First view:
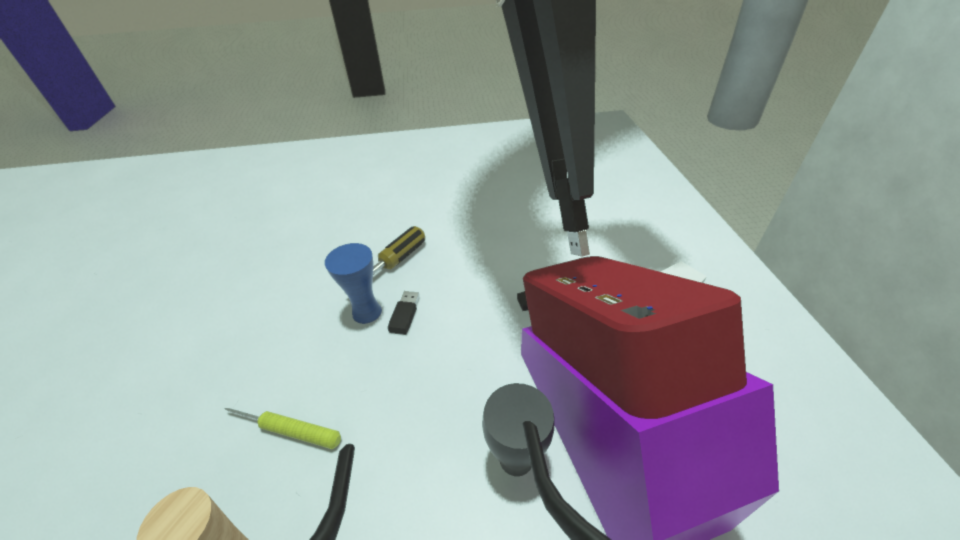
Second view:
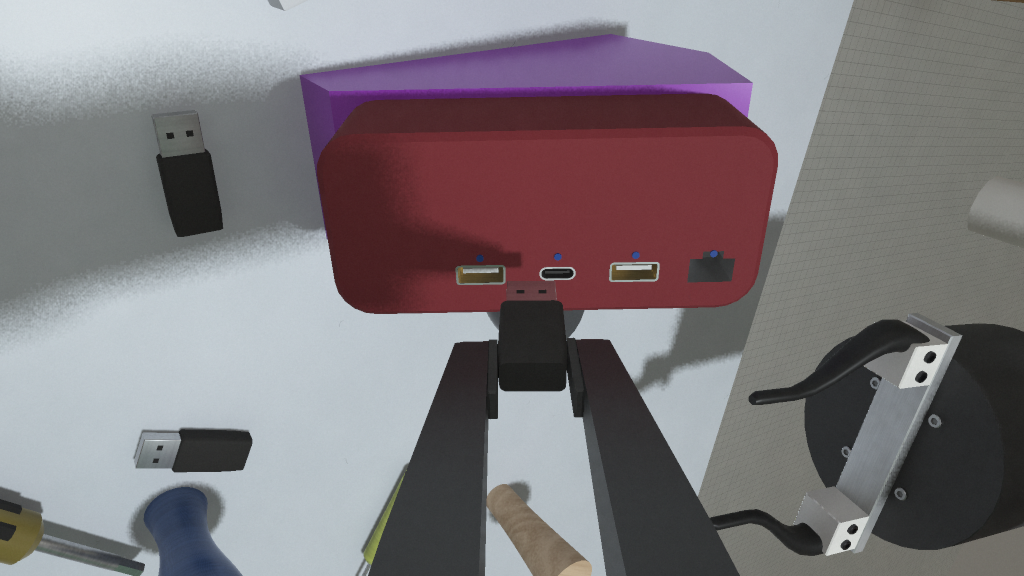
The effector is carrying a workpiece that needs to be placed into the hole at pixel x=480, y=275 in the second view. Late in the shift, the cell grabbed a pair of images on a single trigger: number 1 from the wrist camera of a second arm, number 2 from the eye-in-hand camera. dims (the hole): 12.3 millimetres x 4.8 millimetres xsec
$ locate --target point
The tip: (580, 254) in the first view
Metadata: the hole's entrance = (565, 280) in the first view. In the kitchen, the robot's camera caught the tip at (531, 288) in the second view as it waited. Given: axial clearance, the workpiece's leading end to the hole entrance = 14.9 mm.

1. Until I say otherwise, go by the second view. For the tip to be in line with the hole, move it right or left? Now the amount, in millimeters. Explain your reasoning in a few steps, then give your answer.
Tip at (531, 288), hole at (480, 275)
Gap along the axis ≈ 14.9 mm
Pushed straight in, it lands at (529, 261)
Its miss has a component of 48.5 px right
Scale that way ≈ 3.69 px/mm
Offset = 48.5 / 3.69 = 13.1 mm
Final answer: left, 13.1 mm
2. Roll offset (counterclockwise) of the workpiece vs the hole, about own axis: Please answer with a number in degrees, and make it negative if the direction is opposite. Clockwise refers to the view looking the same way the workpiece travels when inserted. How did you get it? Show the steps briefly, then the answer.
Across its tip, its midline runs from (507, 288) to (555, 288)
Matched to the hole, that would run from (507, 288) to (555, 288)
So it's rolled about 0°
Final answer: 0
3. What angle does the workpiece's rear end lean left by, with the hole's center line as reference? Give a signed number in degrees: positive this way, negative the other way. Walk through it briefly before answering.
Tip at (531, 288)
30 mm back along its center line: (532, 358)
If it were straight, that would be at (536, 357)
The difference has a component of 4.3 px left
At about 4.73 px/mm, that's 4.3 / 4.73 = 0.9 mm
Its rear end leans asin(0.9 / 30) = 2° that way, so its tip points right
Final answer: 2
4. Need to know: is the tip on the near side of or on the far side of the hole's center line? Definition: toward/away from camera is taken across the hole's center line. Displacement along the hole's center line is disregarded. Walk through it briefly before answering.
The second view: tip at (531, 288), hole at (480, 275)
The first view: tip at (580, 254), hole at (565, 280)
Let g be the gap along the axis, d the offset away from the second view's camera, and s the offset to the right in the second view
s ≈ 13.1 mm
In the second view it looks 2.6 mm out along the axis: 0.47 g + 0.88 d - 0.07 s = 2.6
In the first view it looks 11.5 mm out along the axis: 0.96 g - 0.1 d - 0.25 s = 11.5
Solving: g = 15.0 mm, d = -4.0 mm
Final answer: near side
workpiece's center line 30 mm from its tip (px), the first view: (569, 192)
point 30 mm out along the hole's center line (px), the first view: (556, 224)
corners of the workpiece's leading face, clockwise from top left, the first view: (570, 254), (578, 252), (590, 254), (581, 256)
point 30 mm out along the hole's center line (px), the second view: (477, 335)
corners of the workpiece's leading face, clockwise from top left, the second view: (507, 280), (555, 280), (555, 295), (507, 296)
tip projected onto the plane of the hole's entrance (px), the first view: (584, 283)
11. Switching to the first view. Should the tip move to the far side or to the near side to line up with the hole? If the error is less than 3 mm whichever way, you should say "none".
far side
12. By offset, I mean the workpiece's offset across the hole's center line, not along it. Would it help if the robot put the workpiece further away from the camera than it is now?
Yes
